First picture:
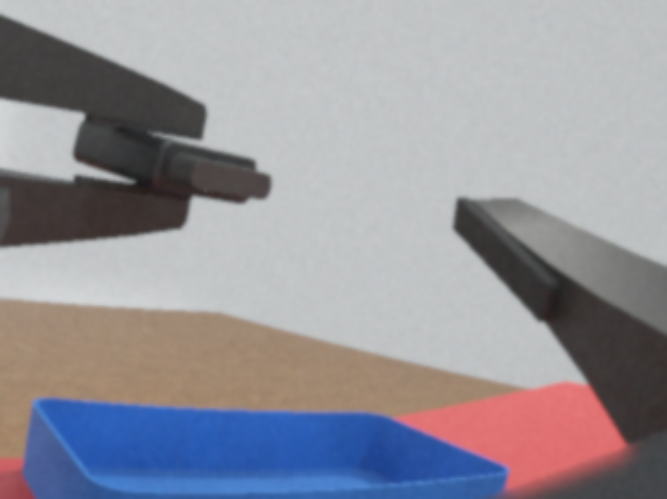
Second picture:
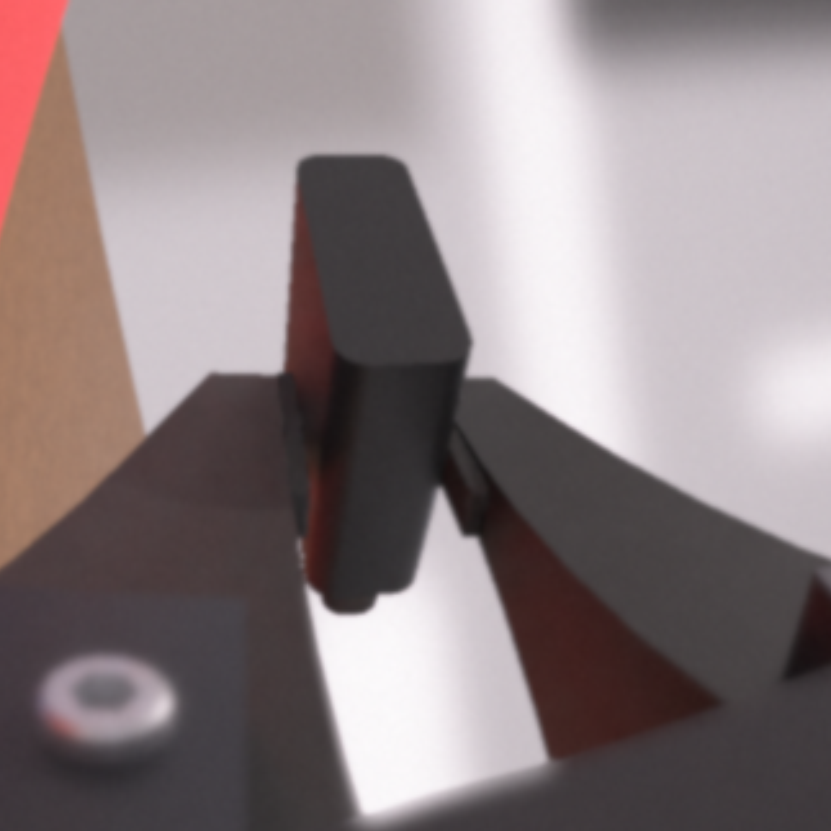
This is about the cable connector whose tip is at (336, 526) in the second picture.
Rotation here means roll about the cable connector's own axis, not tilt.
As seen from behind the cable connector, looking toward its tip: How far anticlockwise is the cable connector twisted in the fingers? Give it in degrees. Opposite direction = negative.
4
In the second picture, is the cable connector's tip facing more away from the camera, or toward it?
away
